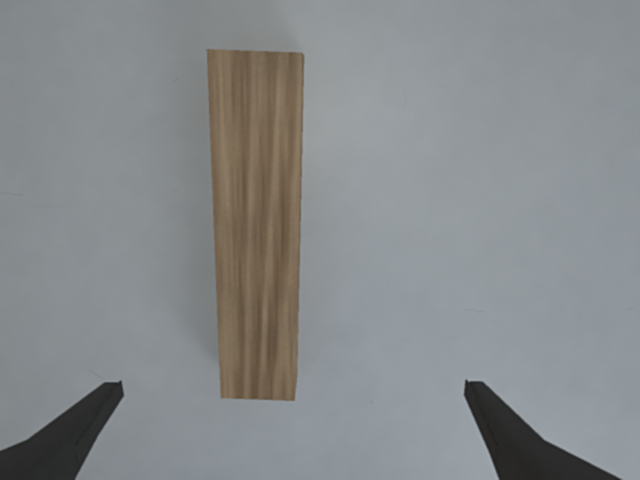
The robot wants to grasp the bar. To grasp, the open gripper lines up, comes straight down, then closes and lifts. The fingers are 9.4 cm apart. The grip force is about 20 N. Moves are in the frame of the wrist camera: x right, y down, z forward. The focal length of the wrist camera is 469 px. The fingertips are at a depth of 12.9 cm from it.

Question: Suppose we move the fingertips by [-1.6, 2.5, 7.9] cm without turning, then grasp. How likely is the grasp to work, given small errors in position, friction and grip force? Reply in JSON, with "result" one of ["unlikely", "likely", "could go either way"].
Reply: {"result": "could go either way"}

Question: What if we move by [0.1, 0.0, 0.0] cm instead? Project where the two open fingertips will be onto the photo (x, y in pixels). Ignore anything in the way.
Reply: [128, 387] and [469, 387]

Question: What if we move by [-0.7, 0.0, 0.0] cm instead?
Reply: [96, 387] and [436, 387]
